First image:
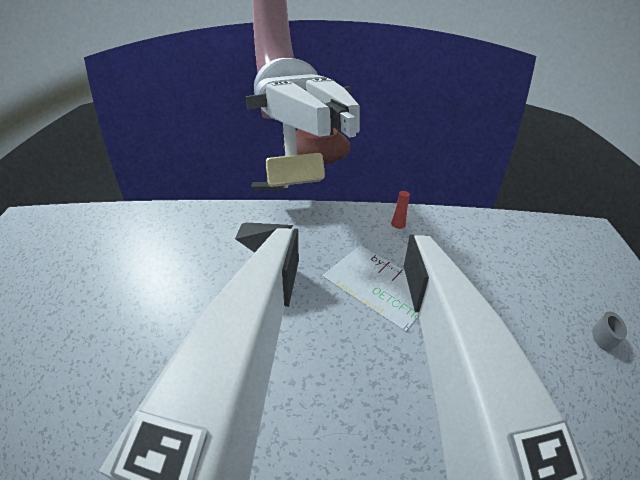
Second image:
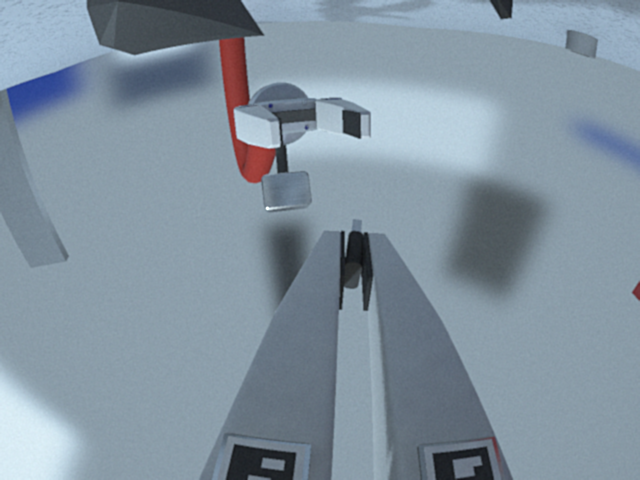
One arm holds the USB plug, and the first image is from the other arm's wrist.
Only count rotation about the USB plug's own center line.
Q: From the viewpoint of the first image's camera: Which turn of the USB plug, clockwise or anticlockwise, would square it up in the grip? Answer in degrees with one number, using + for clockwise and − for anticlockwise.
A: 3
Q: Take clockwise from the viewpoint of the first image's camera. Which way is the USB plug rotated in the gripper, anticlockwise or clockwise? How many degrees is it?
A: 3 degrees anticlockwise
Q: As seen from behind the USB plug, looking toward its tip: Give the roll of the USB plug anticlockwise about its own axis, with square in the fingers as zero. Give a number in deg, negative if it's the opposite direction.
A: -3
